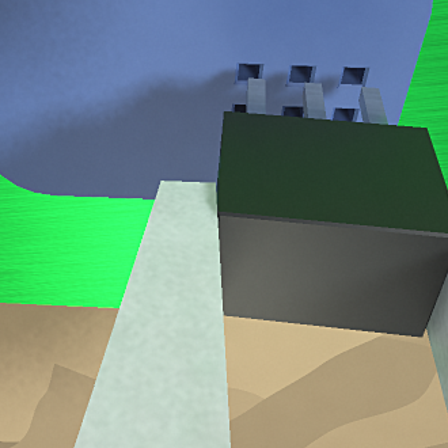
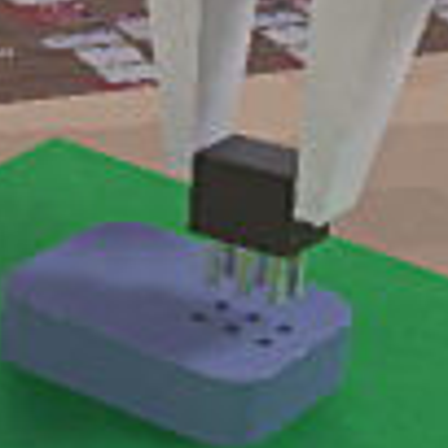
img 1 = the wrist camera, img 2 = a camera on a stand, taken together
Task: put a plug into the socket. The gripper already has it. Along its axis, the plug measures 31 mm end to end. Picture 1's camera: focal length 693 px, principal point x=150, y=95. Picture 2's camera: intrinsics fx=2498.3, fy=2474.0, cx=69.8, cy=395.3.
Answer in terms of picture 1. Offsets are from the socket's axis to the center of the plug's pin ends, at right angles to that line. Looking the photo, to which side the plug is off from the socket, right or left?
Right
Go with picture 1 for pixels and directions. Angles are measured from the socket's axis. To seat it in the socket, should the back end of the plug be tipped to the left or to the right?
right
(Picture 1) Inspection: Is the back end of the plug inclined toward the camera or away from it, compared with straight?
The back end is inclined 4° toward the camera.
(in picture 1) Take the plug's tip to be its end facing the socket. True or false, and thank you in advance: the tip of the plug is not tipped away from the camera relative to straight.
False
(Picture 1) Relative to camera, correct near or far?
Far
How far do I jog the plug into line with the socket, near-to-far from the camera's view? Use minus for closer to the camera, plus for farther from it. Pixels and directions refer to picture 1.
+2.4 mm
